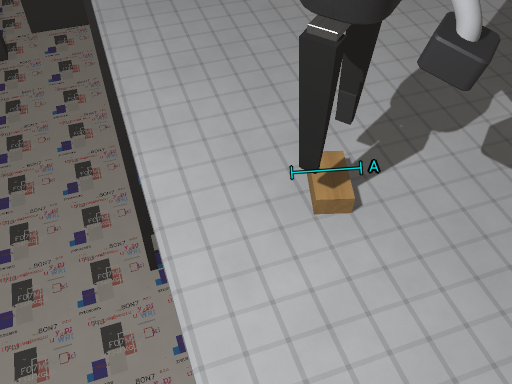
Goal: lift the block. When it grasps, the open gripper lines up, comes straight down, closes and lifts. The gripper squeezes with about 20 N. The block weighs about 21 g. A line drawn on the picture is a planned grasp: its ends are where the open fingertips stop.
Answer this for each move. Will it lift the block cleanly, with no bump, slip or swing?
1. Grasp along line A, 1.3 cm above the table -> Yes.
